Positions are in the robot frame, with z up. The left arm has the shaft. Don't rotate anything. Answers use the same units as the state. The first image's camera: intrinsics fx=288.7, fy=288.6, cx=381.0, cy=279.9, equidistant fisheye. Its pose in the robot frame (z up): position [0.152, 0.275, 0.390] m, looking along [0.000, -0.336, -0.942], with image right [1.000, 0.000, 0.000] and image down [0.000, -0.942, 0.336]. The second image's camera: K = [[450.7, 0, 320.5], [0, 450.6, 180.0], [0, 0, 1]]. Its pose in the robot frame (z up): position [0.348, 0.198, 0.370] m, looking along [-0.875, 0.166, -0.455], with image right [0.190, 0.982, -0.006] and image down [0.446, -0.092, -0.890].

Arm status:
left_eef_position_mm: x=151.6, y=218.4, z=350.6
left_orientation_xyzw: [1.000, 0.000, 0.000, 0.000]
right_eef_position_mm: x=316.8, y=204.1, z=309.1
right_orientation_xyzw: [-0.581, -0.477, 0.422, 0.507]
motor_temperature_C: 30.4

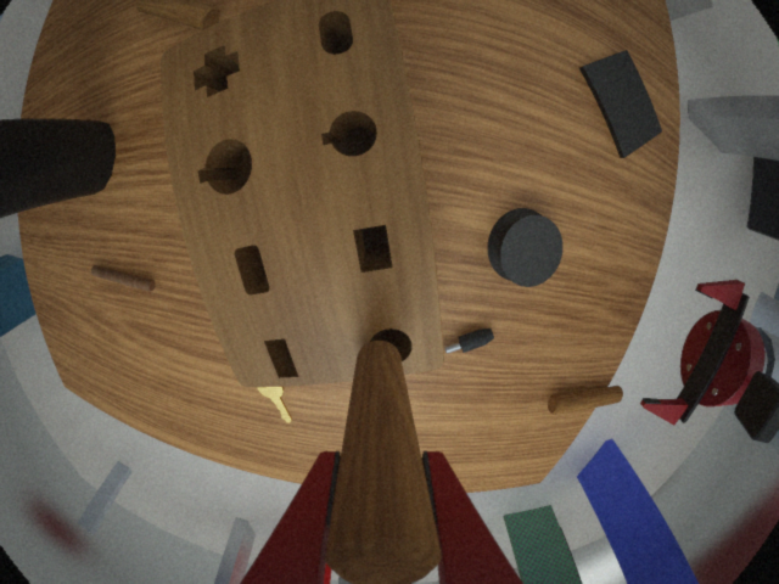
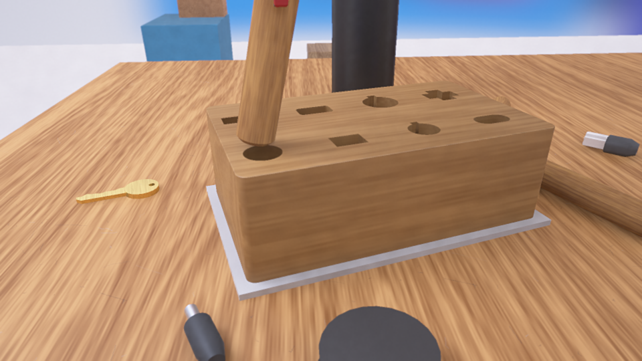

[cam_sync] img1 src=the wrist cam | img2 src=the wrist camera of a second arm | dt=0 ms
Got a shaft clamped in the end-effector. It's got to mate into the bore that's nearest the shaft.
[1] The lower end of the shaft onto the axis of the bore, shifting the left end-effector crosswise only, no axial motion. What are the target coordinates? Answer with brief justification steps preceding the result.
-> Now at x=151.6, y=218.4, z=350.6
Move by x=5.0, y=2.9, z=0.0
x: 151.6 + 5.0 = 156.6
y: 218.4 + 2.9 = 221.3
z: 350.6 + 0.0 = 350.6
Final answer: x=156.6, y=221.3, z=350.6
